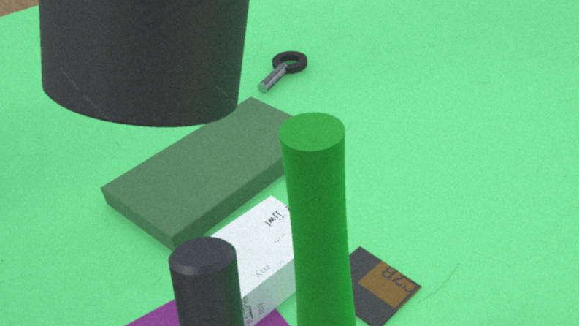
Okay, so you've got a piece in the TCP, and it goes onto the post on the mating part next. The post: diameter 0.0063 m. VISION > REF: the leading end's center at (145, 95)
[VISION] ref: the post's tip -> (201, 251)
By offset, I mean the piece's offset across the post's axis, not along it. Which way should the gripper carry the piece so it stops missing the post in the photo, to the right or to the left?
It should carry it to the right.
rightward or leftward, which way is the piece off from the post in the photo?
leftward
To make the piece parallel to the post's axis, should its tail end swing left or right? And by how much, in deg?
11.2° left
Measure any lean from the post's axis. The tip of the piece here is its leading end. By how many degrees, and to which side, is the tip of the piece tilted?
11.2° to the left
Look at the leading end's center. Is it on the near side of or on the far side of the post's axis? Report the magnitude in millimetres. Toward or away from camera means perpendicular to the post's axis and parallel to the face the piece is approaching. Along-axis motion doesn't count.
2.6 mm to the near side
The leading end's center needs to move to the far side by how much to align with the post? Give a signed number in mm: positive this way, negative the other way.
2.6
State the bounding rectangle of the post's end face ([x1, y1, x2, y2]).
[173, 236, 229, 266]
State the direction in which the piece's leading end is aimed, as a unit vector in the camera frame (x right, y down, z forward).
[-0.19, 0.88, 0.43]
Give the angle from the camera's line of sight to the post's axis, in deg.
58.2
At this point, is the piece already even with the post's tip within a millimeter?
No
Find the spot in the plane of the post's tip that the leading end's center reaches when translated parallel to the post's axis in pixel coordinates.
(176, 270)
